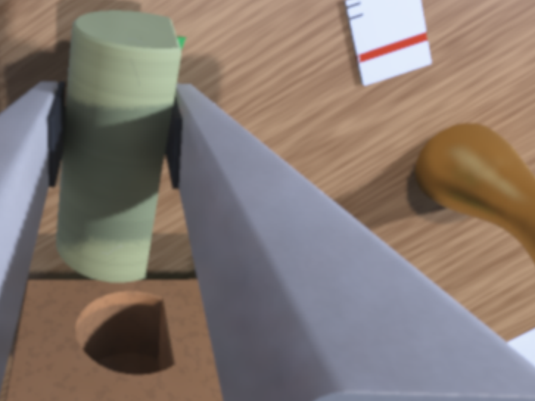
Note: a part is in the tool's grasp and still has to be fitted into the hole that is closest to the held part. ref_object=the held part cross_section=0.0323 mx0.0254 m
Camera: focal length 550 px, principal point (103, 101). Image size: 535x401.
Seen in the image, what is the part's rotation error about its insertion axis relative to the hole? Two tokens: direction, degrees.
clockwise 2
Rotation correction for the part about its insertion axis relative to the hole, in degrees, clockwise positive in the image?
-2
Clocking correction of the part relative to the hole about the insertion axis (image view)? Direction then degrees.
CCW 2 deg
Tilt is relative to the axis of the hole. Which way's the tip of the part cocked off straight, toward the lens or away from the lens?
Away
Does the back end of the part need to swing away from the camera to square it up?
Yes
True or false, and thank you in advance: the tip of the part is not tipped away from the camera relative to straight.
False
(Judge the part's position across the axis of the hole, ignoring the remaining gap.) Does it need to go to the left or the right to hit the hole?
right
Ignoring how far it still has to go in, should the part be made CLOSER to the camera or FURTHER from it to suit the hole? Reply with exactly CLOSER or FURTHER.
CLOSER
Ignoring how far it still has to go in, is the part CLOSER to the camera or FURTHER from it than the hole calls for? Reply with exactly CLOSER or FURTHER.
FURTHER
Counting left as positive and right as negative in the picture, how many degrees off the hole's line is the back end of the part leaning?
-5°
